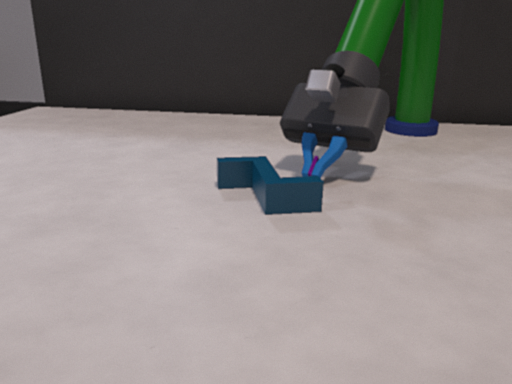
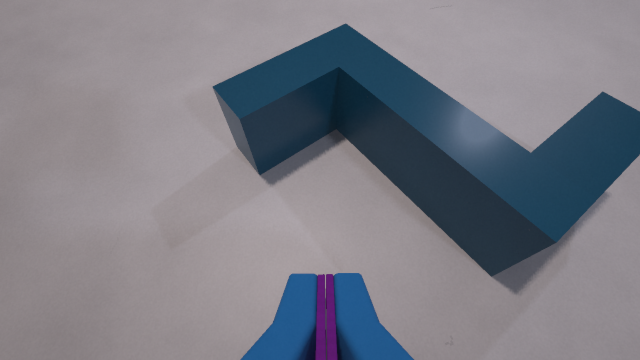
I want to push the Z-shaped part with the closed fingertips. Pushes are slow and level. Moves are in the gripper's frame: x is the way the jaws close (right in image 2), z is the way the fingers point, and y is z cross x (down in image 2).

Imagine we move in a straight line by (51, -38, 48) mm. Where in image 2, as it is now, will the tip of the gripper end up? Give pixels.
(460, 120)

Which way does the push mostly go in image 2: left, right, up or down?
up

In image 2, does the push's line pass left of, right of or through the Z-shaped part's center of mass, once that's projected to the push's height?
Right of it

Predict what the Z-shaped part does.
It slides, and turns counterclockwise by about 35° (seen from above).

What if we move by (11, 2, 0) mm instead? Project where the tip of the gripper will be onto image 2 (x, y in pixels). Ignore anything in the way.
(367, 298)

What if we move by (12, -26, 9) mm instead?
(367, 190)
